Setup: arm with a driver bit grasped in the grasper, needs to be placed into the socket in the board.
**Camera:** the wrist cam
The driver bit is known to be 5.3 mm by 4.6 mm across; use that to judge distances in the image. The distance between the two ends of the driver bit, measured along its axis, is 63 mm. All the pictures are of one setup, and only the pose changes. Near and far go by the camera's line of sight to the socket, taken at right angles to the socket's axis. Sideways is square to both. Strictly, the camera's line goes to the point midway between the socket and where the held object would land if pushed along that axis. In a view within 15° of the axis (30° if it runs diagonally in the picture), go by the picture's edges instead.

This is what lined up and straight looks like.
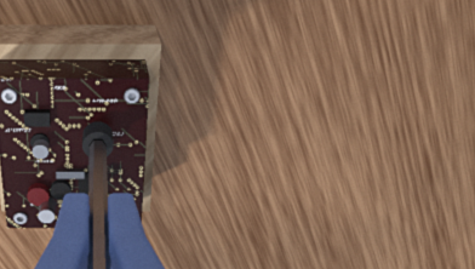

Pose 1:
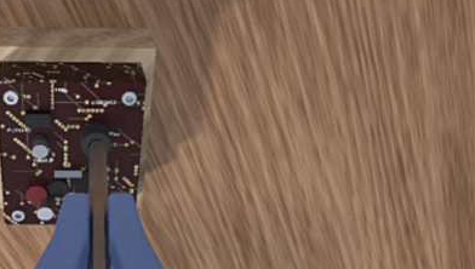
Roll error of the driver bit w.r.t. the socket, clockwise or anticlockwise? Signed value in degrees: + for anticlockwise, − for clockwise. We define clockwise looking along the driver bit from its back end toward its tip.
1
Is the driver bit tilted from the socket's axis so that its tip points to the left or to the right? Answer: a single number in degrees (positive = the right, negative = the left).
2
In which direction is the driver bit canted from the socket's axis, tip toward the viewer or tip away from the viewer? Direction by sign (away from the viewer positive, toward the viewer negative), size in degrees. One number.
1
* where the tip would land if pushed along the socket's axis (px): (96, 136)

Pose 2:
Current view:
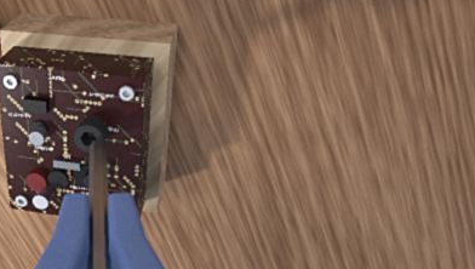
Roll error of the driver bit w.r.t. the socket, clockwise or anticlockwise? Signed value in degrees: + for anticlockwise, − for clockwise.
0
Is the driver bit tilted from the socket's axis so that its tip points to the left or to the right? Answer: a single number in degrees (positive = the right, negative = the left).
-13
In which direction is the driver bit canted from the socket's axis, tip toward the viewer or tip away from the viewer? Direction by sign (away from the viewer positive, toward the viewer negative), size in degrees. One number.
6
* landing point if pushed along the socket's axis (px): (98, 143)

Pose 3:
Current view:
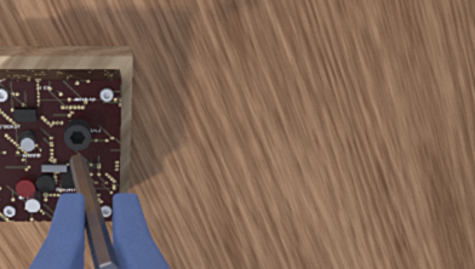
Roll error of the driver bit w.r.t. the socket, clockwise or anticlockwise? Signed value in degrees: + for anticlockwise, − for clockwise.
17
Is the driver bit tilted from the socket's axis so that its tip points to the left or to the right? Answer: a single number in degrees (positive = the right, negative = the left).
-8
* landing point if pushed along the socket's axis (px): (79, 135)

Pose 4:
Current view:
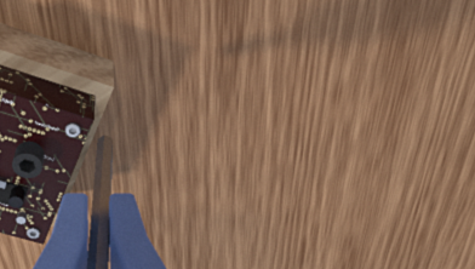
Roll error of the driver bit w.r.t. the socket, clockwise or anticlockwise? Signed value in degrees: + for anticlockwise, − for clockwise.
-3
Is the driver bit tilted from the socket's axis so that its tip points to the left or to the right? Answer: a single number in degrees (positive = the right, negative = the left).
2
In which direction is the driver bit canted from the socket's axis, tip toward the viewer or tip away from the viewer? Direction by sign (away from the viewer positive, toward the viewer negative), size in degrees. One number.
1
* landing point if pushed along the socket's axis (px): (105, 141)

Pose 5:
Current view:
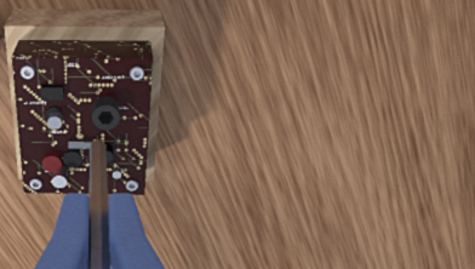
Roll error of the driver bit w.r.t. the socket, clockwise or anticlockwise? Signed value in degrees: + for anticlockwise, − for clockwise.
17
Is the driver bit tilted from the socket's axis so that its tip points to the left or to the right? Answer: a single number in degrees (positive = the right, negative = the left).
-2
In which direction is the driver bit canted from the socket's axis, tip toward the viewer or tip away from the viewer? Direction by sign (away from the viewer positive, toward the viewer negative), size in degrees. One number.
1
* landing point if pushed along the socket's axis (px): (99, 113)

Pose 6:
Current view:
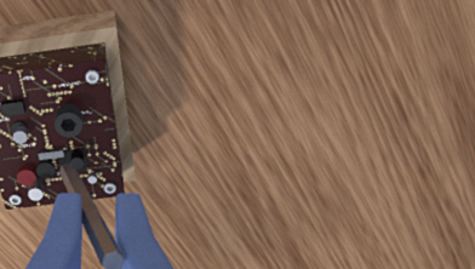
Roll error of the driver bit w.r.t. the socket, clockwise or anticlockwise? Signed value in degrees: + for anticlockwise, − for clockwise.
3
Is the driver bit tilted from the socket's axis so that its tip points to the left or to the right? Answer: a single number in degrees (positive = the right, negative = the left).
-10
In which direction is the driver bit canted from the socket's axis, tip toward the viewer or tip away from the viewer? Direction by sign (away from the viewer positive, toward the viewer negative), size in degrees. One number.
15
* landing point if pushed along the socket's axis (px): (69, 135)

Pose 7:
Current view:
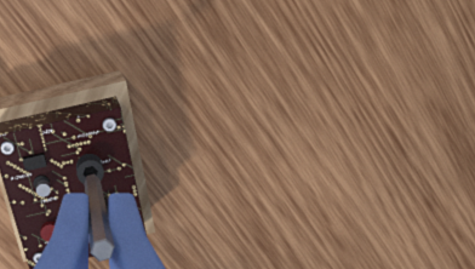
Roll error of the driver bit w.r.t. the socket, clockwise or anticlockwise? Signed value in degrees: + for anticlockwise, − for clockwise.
2
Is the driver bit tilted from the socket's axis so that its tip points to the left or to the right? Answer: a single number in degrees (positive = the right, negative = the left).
0
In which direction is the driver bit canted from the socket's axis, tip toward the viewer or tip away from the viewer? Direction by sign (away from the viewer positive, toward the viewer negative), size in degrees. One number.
9
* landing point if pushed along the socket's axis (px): (88, 159)
